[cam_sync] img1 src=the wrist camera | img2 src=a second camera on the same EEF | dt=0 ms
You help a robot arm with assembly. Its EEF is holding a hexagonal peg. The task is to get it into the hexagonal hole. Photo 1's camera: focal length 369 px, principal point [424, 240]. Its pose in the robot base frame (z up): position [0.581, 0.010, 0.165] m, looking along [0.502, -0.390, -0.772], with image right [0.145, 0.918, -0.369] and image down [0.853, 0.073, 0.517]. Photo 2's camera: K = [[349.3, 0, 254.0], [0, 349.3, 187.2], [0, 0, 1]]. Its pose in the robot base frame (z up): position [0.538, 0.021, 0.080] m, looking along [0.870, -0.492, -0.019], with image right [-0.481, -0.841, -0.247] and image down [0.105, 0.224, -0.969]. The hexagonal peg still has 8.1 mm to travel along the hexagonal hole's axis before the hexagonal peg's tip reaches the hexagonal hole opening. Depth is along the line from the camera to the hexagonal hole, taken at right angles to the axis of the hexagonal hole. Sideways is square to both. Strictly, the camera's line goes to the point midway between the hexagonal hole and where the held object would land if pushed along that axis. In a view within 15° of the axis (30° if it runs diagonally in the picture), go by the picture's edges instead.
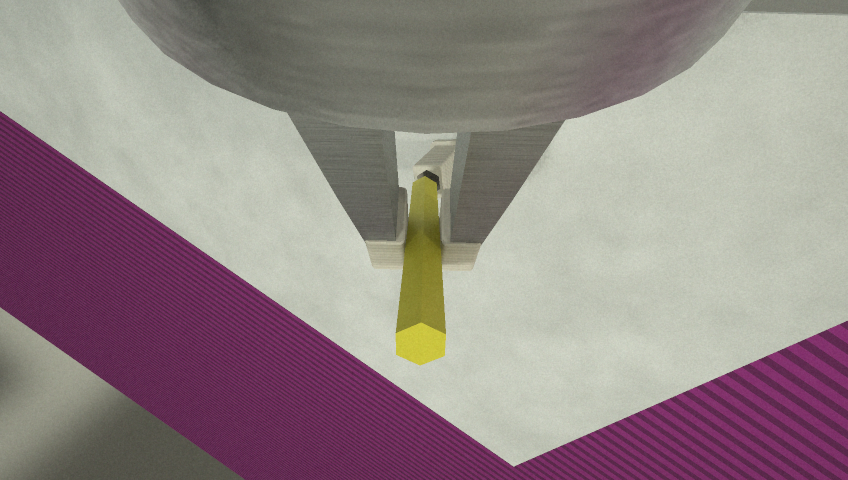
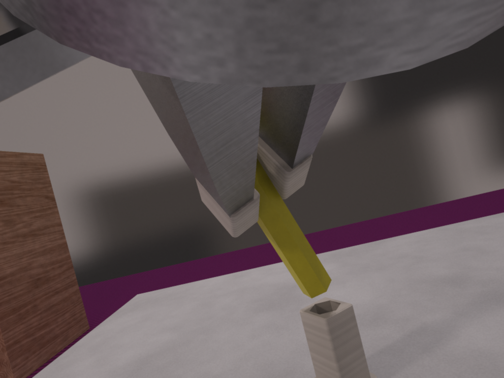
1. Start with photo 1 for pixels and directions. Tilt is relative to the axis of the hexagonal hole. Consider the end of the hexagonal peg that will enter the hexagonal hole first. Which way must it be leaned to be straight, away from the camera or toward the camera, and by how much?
Toward the camera, 18.0°
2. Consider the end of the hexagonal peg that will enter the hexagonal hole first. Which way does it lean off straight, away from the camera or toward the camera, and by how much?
Away from the camera, 18.0°
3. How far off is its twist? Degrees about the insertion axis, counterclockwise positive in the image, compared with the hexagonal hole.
-9.1
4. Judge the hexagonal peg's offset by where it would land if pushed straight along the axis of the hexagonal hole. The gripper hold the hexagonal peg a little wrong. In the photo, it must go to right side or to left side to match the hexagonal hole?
Left side
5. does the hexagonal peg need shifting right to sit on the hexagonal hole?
no
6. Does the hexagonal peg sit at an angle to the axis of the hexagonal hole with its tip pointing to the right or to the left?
left
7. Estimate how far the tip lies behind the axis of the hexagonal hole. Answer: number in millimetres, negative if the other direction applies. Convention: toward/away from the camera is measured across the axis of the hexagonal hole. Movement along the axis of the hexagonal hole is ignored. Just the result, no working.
-1.4
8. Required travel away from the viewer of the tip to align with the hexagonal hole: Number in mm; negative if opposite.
1.4
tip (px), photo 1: [424, 189]
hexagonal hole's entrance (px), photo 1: [428, 182]
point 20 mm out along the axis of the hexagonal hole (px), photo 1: [409, 203]
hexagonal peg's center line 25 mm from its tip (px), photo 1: [423, 213]
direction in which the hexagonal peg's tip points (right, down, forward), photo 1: [0.01, -0.47, 0.89]
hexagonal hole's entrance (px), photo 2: [325, 307]
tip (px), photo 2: [317, 286]
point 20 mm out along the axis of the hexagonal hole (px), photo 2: [311, 252]
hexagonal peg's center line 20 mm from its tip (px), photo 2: [289, 242]
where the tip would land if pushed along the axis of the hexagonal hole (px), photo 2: [322, 309]
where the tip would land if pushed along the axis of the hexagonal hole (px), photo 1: [431, 181]
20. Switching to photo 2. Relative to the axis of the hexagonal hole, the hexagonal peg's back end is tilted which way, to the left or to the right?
left
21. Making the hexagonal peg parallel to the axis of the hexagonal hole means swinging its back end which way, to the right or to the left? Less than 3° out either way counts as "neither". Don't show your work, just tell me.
right
